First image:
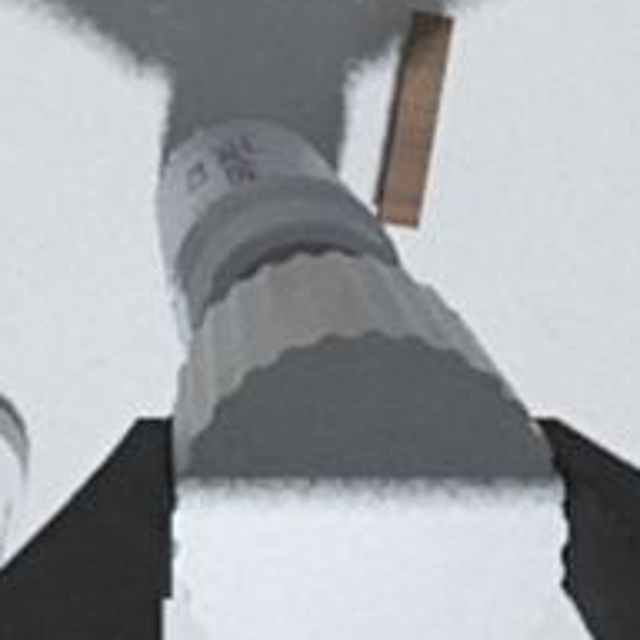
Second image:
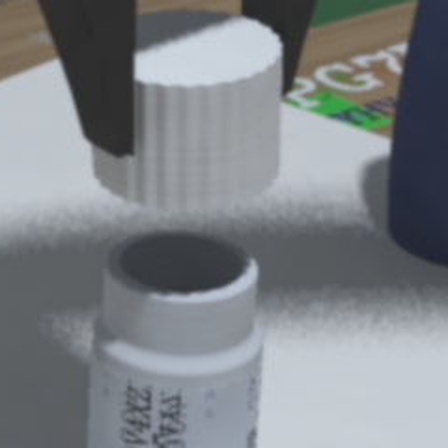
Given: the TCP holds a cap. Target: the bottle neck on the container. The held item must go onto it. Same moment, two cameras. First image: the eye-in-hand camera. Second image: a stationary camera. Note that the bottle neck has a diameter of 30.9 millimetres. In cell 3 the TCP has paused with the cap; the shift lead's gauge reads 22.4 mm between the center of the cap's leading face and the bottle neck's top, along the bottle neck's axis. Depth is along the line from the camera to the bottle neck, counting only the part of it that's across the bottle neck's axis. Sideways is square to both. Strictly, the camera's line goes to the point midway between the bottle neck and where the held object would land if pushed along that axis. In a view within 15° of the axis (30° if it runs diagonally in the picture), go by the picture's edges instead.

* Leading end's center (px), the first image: (332, 410)
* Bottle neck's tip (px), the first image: (309, 335)
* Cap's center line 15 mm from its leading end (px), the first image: (351, 470)
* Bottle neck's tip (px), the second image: (181, 263)
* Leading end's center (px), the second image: (185, 167)
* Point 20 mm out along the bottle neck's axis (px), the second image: (186, 174)
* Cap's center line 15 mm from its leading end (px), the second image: (185, 99)
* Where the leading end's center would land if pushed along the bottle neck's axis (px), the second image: (180, 266)
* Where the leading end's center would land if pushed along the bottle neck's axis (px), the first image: (300, 343)

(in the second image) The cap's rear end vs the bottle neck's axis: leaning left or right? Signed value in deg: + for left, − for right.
2.5

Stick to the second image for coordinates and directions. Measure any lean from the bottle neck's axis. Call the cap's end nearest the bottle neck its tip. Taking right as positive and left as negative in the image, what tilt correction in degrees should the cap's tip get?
-2.5°

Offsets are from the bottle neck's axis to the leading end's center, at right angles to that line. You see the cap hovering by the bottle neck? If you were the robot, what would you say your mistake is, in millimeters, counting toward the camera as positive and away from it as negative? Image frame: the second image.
+2 mm

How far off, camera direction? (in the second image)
2 mm too close to the camera.

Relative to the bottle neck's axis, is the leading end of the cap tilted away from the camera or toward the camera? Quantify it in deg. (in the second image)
Away, 2.5°

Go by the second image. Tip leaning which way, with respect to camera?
Away from the camera.

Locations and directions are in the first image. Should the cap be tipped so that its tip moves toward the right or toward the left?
Its tip should move toward the left.

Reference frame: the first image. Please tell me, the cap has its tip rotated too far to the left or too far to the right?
Too far to the right.

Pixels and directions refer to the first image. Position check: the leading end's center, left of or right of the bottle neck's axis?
Left
